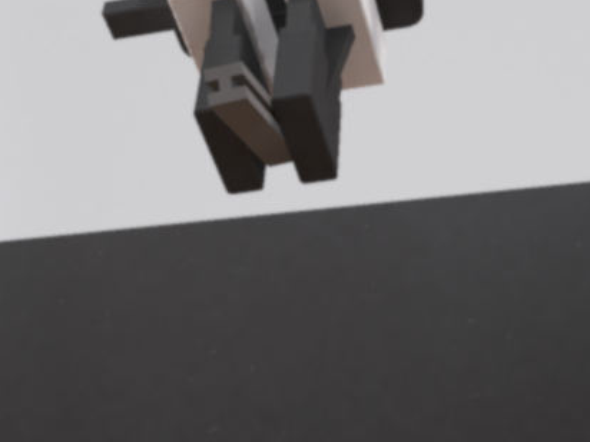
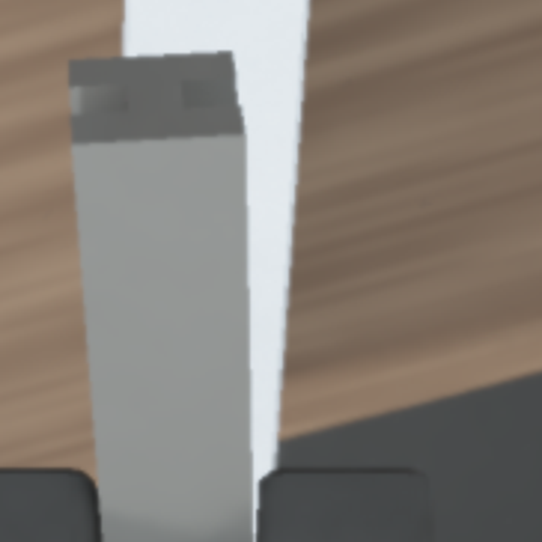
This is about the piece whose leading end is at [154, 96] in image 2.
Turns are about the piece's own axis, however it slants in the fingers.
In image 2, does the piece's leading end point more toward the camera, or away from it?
toward

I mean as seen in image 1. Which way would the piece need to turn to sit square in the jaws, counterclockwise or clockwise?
clockwise
